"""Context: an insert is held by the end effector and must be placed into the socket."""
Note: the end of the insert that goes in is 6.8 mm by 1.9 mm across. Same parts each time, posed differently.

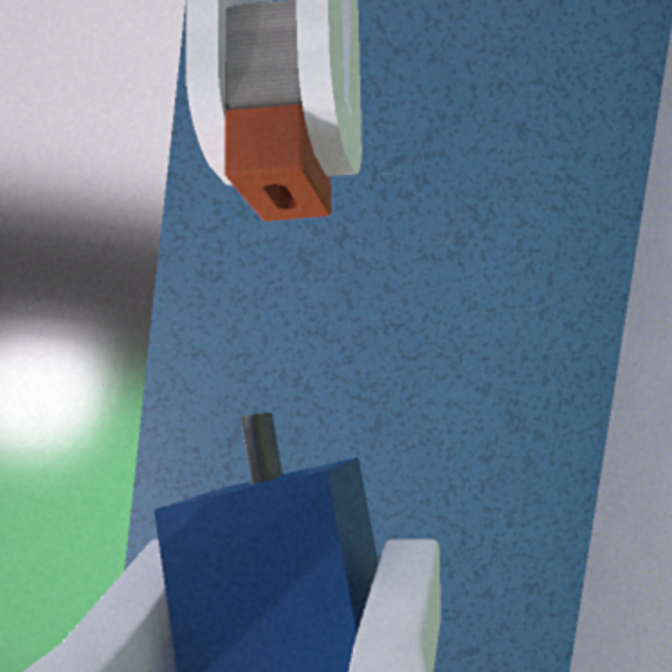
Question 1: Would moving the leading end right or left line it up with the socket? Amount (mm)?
right, 2.9 mm

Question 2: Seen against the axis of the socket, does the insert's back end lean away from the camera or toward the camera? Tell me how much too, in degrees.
away, 5°

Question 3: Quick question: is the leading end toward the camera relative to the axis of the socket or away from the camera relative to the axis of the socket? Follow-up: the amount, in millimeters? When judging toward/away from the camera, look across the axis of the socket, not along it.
away, 1.1 mm

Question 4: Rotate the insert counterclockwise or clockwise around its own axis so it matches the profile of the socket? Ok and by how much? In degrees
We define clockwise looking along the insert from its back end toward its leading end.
0°
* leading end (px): (257, 414)
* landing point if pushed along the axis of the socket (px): (257, 200)
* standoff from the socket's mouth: 26.5 mm

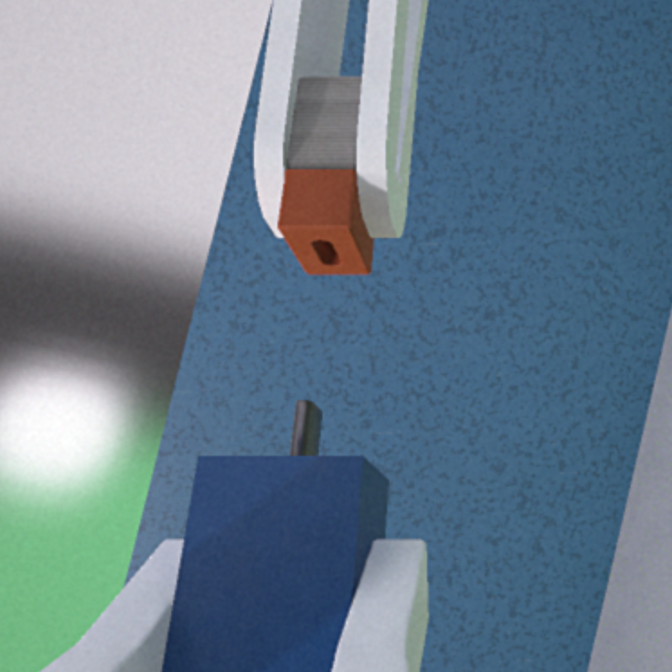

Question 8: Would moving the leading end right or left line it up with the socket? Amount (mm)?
0.0 mm

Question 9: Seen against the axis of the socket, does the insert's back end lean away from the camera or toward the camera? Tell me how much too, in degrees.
0°

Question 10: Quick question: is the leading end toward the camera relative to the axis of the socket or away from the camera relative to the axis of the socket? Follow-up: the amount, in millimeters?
0.0 mm

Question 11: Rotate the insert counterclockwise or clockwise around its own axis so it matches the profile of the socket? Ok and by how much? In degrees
0°
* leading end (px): (309, 406)
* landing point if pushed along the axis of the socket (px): (327, 253)
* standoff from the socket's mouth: 20.5 mm

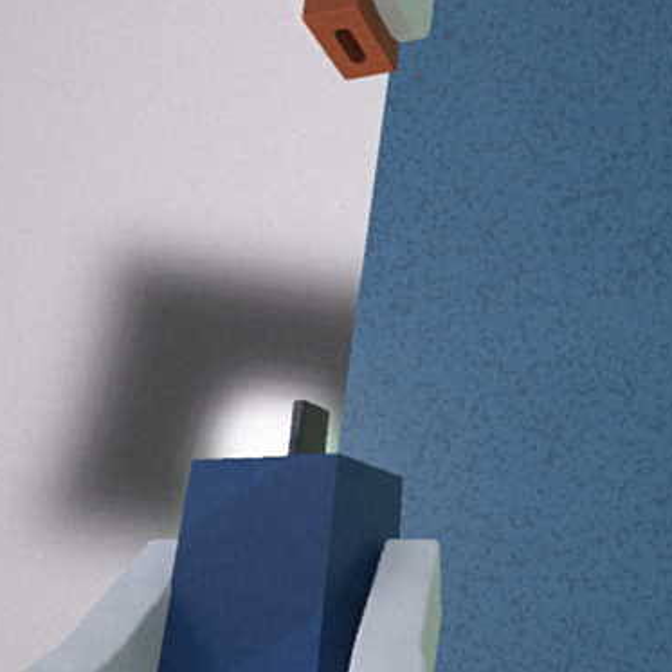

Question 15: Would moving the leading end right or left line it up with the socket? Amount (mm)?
left, 0.1 mm

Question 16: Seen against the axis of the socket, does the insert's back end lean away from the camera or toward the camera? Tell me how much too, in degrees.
0°

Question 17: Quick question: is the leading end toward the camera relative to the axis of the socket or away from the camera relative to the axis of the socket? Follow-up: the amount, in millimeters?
toward, 0.2 mm

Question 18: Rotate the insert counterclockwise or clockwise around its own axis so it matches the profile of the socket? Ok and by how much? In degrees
0°
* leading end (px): (312, 406)
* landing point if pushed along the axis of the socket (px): (352, 46)
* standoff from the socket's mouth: 55.4 mm

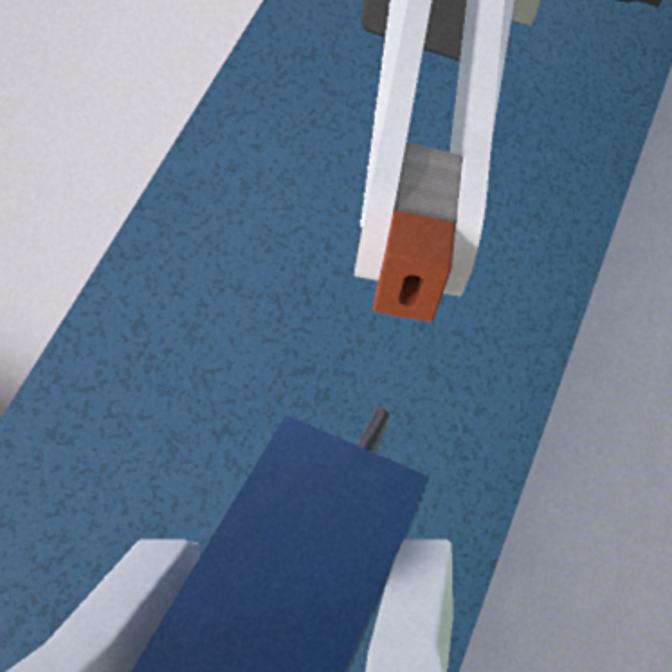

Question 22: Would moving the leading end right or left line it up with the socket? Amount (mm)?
right, 1.3 mm

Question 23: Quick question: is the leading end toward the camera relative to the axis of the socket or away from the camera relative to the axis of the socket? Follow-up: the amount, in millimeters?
toward, 0.1 mm

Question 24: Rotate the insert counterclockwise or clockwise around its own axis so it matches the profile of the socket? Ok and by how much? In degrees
clockwise, 3°
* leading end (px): (381, 419)
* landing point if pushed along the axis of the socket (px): (401, 289)
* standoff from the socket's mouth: 20.7 mm

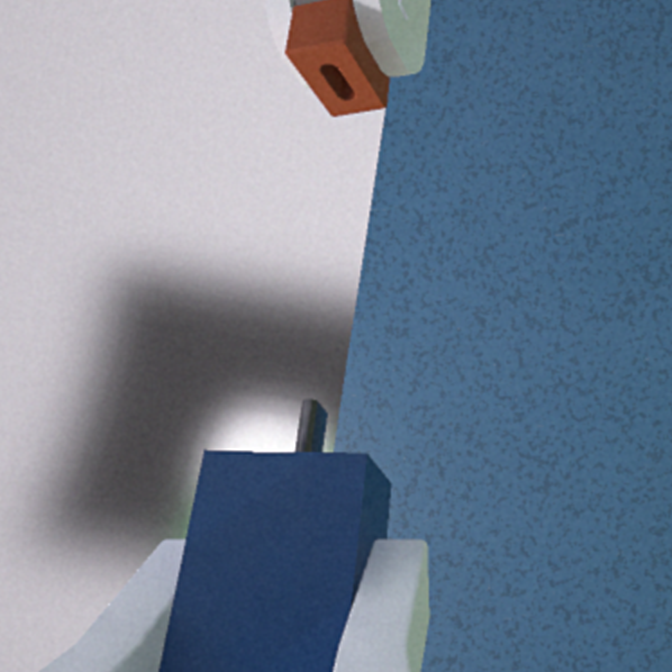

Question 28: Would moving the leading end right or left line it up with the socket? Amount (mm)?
left, 2.4 mm

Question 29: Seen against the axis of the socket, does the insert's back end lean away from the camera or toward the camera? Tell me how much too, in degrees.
toward, 1°

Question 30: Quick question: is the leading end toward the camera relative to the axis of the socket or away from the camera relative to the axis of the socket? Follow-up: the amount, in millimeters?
away, 4.7 mm

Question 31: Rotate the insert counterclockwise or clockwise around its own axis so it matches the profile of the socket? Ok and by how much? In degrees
counterclockwise, 14°
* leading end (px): (315, 406)
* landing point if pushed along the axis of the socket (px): (352, 107)
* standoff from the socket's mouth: 45.6 mm

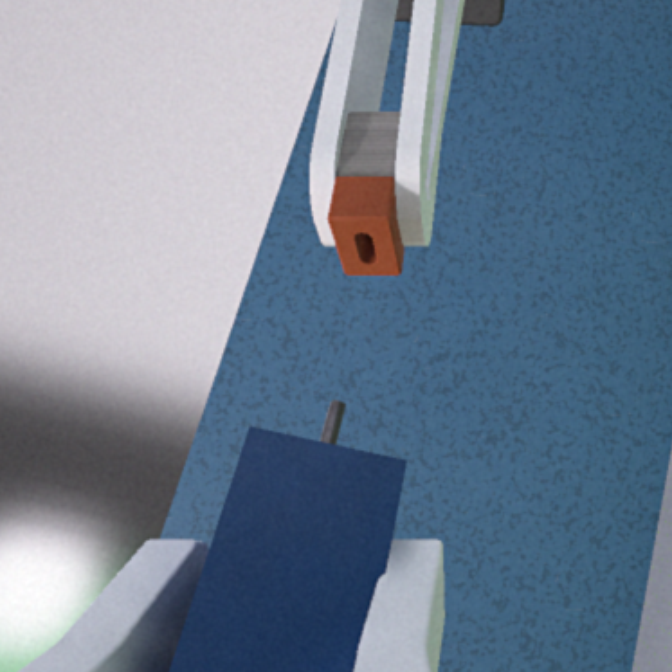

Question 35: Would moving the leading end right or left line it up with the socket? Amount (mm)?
right, 0.8 mm

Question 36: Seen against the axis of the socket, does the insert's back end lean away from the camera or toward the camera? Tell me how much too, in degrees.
away, 3°

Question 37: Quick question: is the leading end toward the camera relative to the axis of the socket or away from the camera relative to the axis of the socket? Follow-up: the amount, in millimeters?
toward, 3.7 mm

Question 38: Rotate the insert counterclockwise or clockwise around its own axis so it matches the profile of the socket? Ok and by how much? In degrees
counterclockwise, 19°
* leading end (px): (335, 410)
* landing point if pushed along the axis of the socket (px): (363, 233)
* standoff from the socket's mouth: 28.9 mm

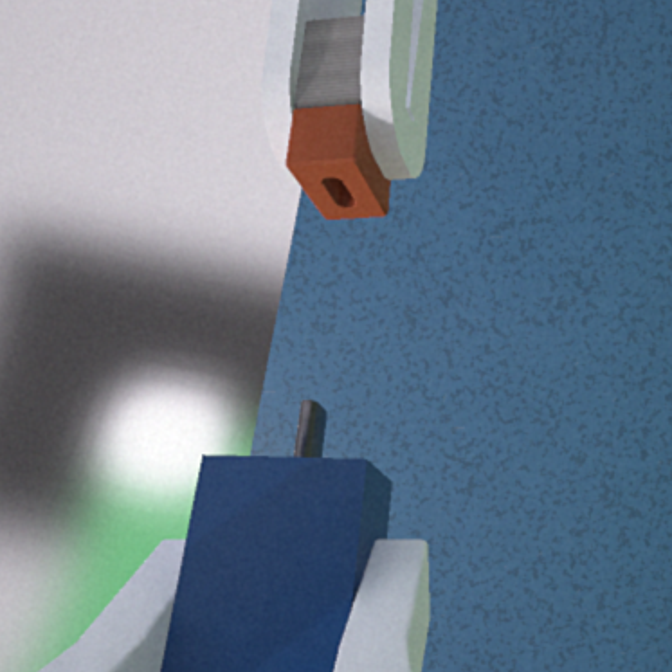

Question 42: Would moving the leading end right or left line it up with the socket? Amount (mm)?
right, 0.2 mm

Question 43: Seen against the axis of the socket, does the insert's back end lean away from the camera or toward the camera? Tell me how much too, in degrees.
away, 1°

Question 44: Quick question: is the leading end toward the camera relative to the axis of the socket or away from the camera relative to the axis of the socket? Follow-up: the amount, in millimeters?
away, 3.7 mm

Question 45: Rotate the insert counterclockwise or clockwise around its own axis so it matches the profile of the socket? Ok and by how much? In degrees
counterclockwise, 7°
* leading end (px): (314, 406)
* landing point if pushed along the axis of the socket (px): (336, 206)
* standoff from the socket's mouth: 27.5 mm

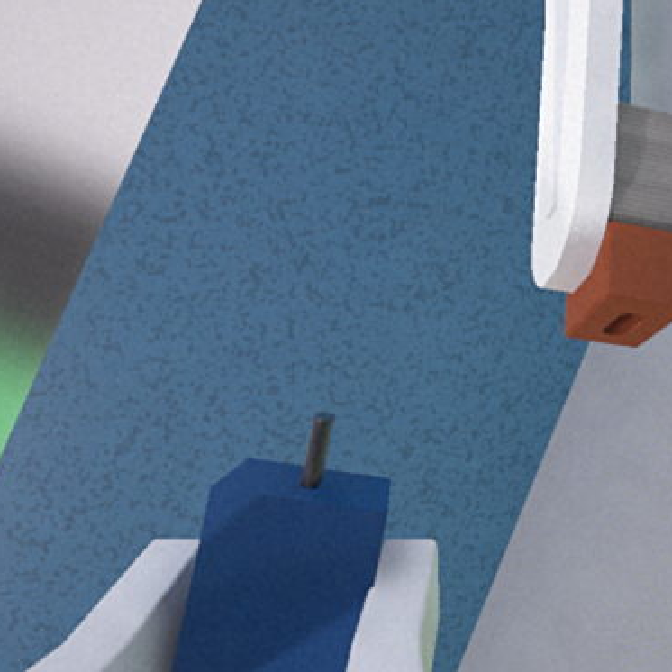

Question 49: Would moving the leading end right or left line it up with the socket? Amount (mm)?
right, 31.5 mm

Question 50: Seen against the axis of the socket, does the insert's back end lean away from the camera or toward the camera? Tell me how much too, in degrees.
away, 16°

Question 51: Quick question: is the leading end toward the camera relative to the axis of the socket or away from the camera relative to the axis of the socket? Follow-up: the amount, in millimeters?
away, 8.7 mm

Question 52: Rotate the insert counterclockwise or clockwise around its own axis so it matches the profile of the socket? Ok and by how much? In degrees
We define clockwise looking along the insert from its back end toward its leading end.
clockwise, 2°
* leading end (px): (325, 415)
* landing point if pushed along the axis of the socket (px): (342, 321)
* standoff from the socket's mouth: 11.3 mm
